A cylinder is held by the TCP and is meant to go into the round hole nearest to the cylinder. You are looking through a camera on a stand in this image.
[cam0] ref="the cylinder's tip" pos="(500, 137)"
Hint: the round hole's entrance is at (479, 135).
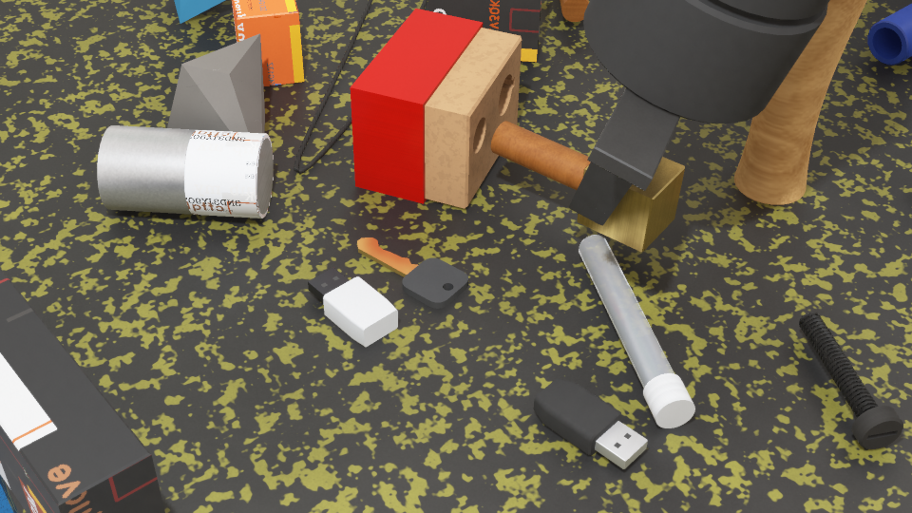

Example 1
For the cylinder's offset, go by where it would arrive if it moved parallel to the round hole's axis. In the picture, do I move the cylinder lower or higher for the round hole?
Move it lower in the picture.
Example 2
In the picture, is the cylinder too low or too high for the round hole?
It's too high in the picture.
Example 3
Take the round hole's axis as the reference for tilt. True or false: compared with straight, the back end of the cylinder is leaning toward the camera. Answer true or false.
true
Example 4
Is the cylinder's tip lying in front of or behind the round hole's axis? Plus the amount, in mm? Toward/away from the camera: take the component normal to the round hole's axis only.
Behind, 4.4 mm
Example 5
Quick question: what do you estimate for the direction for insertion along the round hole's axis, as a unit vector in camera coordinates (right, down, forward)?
[-0.93, -0.25, 0.26]
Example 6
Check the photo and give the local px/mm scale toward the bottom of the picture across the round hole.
2.6
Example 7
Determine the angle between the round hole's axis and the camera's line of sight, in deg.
74 degrees
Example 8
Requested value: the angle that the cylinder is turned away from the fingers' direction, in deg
74 degrees
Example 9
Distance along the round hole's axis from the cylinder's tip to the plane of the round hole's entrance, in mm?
7.2 mm
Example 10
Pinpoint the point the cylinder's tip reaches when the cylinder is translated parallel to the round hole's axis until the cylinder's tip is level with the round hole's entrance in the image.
(483, 133)
